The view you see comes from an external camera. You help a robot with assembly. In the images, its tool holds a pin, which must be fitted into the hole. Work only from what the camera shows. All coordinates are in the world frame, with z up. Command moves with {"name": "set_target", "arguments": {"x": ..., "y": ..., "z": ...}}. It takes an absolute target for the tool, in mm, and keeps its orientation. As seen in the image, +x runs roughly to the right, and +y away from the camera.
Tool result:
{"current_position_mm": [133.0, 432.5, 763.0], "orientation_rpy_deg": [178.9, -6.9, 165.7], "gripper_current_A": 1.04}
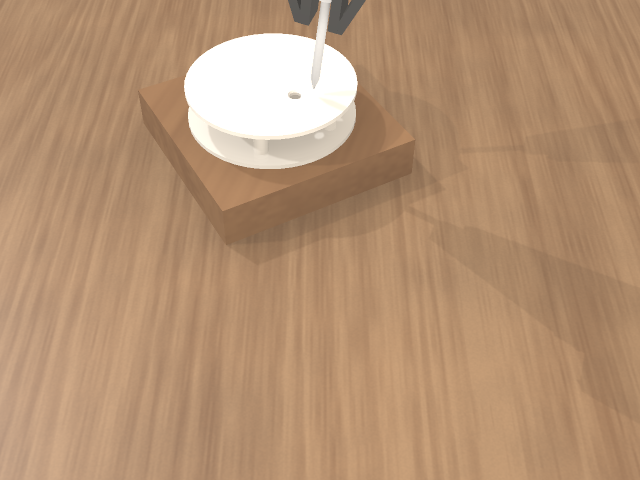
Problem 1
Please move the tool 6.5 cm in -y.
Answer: {"name": "set_target", "arguments": {"x": 133.0, "y": 367.5, "z": 763.0}}
